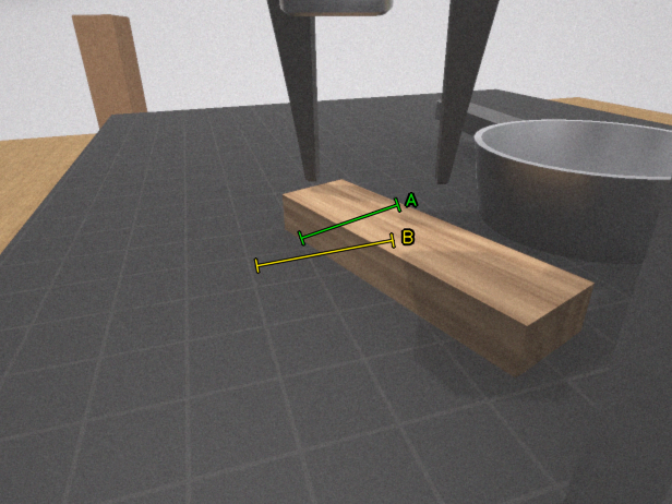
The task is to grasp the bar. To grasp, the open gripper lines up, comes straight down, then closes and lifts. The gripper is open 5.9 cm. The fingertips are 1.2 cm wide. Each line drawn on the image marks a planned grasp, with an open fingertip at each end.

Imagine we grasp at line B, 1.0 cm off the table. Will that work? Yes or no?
No
